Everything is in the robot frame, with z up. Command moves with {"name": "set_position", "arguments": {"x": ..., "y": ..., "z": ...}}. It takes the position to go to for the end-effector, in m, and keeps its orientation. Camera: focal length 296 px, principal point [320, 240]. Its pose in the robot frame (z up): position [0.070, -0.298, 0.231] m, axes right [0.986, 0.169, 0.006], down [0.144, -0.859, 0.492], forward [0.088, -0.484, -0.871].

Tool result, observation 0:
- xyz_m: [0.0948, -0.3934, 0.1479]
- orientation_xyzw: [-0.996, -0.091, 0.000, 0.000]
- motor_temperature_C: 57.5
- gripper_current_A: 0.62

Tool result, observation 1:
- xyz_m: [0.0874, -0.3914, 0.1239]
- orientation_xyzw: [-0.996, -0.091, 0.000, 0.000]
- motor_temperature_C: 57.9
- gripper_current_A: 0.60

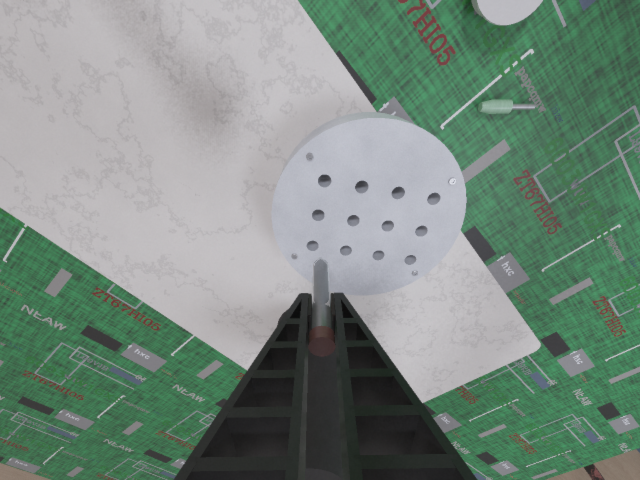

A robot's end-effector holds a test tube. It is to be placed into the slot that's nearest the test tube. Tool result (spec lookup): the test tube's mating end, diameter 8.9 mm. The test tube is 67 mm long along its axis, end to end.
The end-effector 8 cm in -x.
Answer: {"name": "set_position", "arguments": {"x": 0.0074, "y": -0.3914, "z": 0.1239}}
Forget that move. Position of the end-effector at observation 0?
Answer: [0.0948, -0.3934, 0.1479]
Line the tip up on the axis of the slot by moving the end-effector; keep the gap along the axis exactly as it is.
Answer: {"name": "set_position", "arguments": {"x": 0.0853, "y": -0.3872, "z": 0.1239}}
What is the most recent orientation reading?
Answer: [-0.996, -0.091, 0.000, 0.000]
